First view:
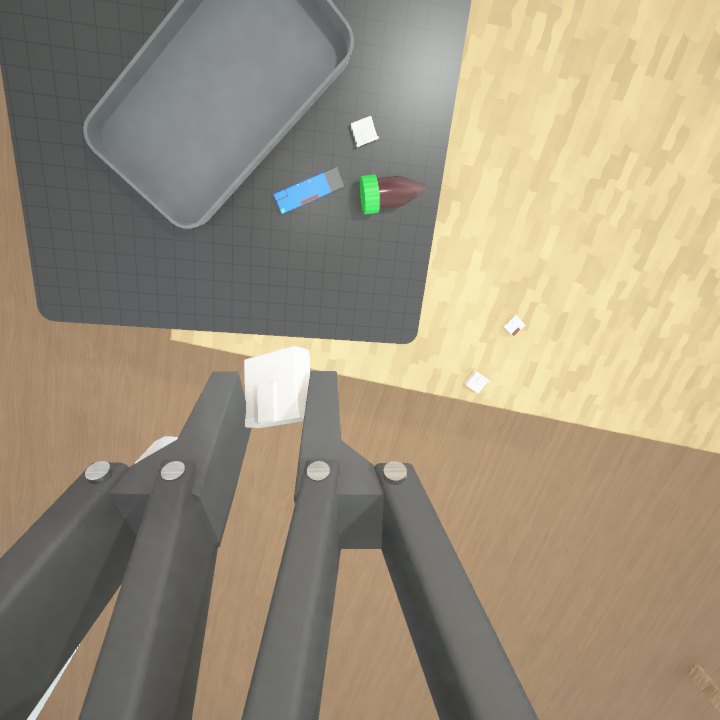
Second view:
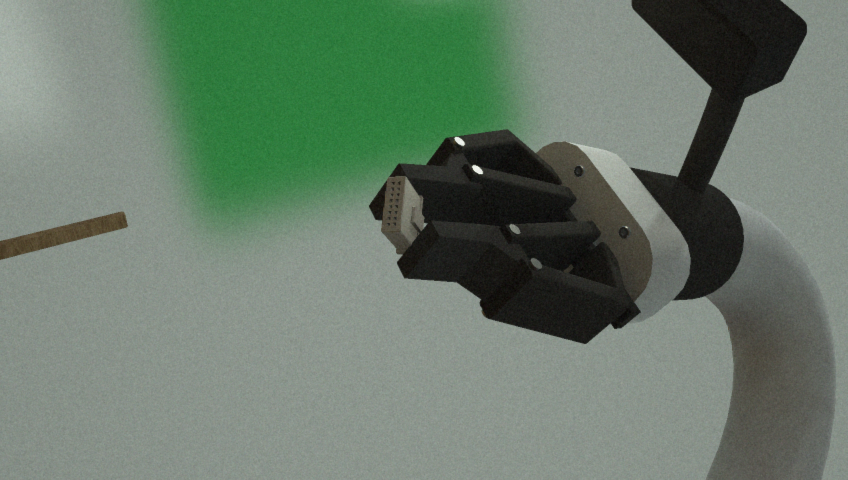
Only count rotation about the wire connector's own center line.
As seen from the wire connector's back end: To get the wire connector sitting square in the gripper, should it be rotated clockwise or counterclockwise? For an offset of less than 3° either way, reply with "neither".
Clockwise
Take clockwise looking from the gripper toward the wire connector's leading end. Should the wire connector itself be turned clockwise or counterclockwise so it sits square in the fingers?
Clockwise
